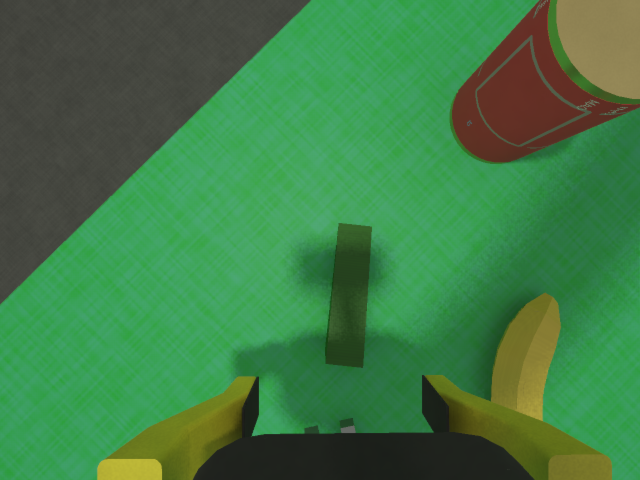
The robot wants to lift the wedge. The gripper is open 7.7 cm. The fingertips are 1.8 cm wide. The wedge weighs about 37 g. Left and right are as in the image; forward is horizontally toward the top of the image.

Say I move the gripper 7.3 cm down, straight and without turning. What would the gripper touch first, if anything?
Nothing

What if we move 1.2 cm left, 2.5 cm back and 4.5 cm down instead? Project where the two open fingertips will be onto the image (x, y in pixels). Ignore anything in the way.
[254, 399] and [378, 398]

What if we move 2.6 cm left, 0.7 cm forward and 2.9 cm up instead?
[176, 413] and [379, 411]

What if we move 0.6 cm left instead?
[245, 395] and [408, 394]

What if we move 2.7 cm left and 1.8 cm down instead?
[215, 378] and [359, 377]

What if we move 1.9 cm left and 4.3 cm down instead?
[241, 361] and [367, 359]

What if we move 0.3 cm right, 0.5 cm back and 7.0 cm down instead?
[283, 352] and [393, 352]
